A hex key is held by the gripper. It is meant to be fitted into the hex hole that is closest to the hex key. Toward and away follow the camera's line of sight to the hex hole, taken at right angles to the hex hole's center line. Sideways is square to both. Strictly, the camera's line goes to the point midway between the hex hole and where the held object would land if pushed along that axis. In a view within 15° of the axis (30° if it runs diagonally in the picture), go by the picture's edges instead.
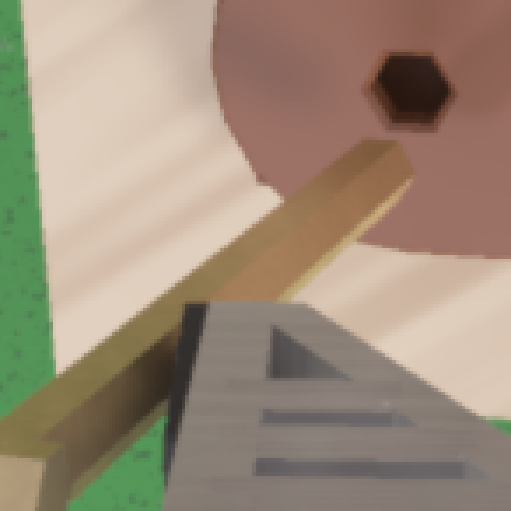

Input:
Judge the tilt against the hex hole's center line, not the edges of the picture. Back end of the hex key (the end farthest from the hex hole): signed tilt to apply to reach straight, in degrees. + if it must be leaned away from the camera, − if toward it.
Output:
11°
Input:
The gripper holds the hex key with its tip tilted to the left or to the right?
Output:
The tip is tilted to the right.
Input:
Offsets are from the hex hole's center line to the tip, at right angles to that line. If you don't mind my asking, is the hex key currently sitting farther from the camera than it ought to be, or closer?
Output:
farther
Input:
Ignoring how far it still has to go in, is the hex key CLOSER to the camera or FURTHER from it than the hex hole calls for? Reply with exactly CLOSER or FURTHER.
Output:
FURTHER
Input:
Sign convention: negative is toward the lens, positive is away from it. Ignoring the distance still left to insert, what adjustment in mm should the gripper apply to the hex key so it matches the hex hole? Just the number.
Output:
-2.6
